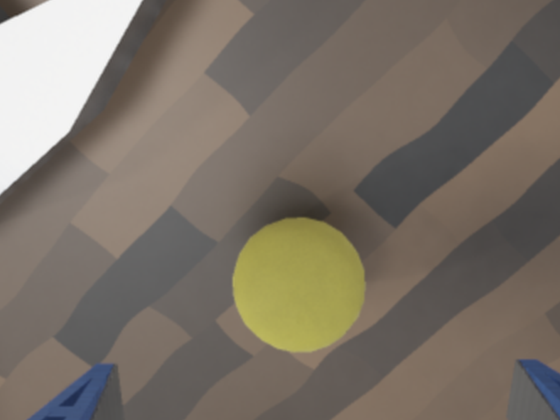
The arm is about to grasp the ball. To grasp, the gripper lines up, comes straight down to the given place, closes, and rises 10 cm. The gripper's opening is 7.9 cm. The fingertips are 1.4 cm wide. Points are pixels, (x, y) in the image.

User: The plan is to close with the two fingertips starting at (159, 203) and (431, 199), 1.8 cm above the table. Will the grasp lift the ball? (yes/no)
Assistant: no
